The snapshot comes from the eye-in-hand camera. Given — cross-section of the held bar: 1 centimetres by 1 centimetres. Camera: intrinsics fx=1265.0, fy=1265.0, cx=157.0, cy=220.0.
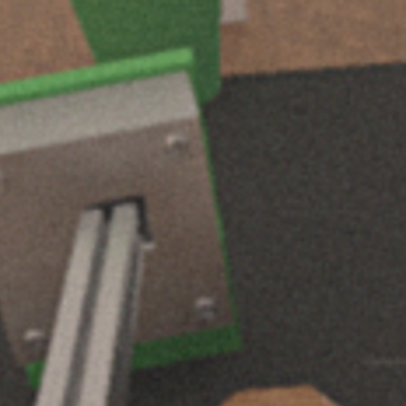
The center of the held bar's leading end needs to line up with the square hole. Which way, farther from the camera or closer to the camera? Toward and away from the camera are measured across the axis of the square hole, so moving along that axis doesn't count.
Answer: farther
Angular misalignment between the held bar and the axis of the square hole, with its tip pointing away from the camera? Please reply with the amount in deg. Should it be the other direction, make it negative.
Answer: 4
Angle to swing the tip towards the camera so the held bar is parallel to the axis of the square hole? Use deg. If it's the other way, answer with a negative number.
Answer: 4
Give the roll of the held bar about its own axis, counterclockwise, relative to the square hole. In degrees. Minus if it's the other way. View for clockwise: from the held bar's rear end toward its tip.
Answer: 1
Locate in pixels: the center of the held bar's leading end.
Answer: [113, 231]
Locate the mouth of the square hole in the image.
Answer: [120, 226]
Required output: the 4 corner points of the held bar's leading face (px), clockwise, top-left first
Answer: [82, 212], [134, 203], [144, 250], [93, 258]
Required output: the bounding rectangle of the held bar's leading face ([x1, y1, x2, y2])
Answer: [82, 203, 144, 258]
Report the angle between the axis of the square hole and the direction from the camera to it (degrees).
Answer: 28 degrees
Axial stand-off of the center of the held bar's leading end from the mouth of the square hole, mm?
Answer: 15.1 mm
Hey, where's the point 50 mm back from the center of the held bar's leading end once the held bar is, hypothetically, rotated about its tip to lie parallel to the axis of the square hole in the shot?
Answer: [129, 379]
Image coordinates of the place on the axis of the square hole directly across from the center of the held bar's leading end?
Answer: [124, 262]
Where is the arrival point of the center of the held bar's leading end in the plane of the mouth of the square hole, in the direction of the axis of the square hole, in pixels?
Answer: [110, 197]
